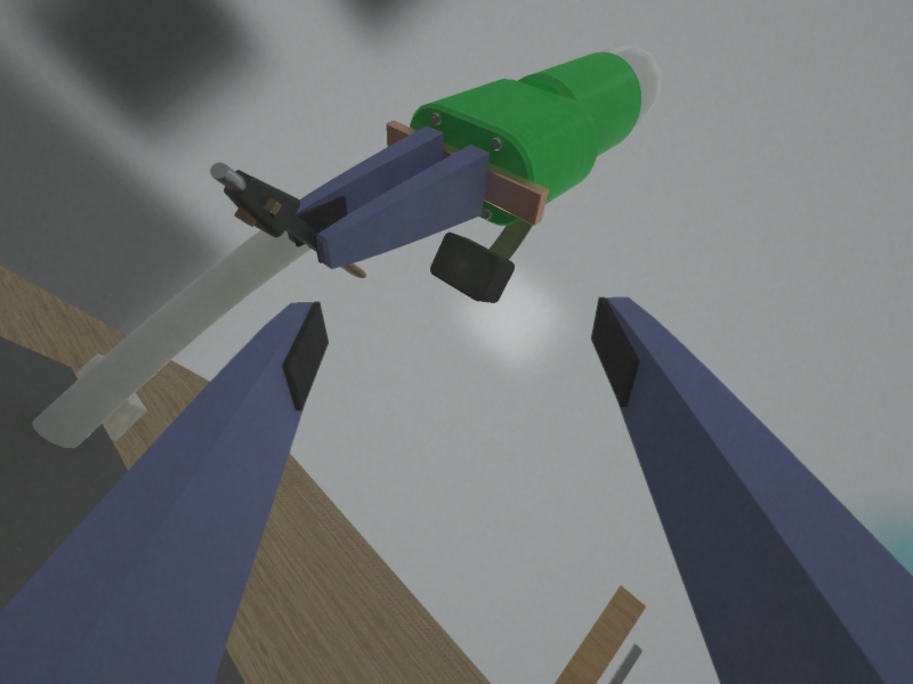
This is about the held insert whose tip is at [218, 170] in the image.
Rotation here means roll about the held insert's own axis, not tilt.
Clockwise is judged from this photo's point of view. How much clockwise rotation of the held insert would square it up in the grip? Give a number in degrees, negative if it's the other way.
5.0
